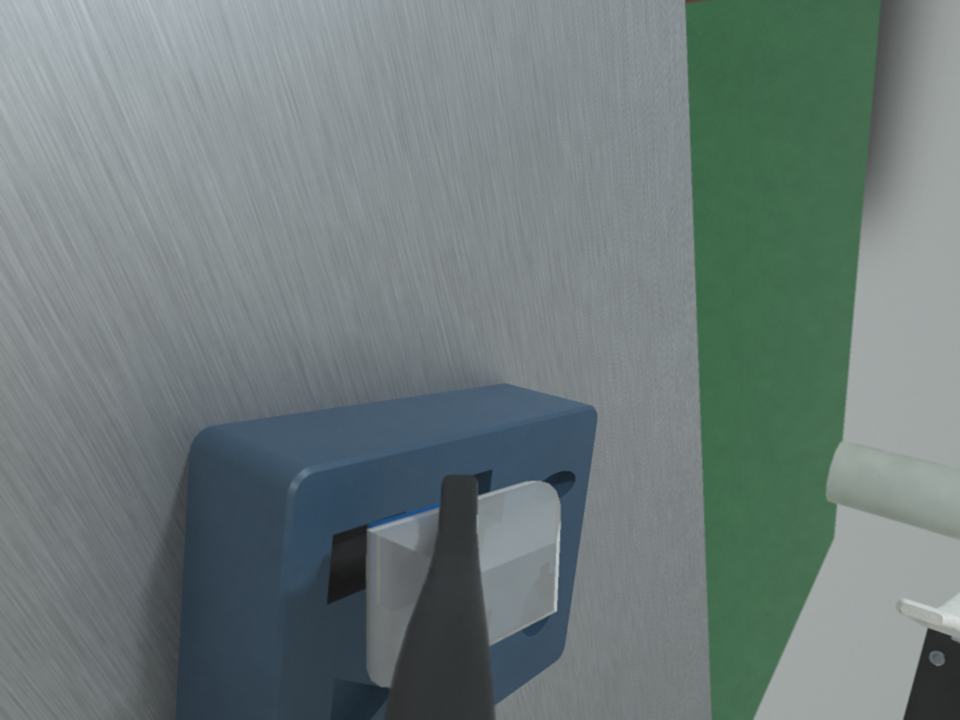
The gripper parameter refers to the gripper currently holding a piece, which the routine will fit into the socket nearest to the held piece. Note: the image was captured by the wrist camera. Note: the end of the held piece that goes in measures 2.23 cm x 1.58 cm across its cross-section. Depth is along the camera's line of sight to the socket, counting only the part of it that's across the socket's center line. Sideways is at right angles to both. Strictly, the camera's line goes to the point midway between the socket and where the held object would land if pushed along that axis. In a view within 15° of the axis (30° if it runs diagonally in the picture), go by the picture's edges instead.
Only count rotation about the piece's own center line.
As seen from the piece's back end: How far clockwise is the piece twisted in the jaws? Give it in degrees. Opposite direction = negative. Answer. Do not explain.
+11

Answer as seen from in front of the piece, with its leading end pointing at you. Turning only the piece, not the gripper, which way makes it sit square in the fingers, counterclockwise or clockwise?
Clockwise
